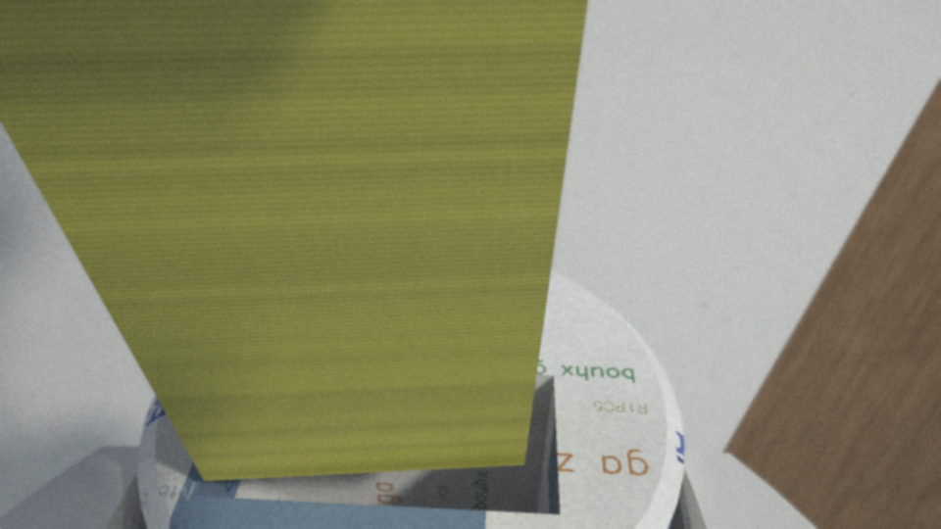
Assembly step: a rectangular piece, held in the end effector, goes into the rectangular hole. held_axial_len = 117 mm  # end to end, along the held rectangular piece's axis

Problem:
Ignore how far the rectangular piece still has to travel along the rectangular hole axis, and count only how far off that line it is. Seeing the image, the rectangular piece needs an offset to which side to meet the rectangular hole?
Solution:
The right
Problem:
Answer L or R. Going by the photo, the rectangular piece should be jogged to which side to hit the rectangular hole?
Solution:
R
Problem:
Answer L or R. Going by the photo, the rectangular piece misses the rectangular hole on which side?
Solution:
L
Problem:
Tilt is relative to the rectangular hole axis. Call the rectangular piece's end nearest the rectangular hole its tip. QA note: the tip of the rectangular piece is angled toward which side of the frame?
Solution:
Right
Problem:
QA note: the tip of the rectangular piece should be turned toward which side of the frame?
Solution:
Left
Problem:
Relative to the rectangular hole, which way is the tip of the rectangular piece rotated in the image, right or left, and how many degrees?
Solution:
Right, 2 degrees
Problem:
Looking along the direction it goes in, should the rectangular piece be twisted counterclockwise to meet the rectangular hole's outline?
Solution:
No.
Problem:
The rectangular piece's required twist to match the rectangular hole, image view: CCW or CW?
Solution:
CW
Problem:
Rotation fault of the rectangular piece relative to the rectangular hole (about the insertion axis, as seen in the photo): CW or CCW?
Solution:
CCW
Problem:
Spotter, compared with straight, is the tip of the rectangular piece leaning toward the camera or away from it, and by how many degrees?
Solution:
Away from the camera, 10°
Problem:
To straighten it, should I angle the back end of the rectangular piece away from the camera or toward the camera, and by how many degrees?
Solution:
Away from the camera, 10 degrees
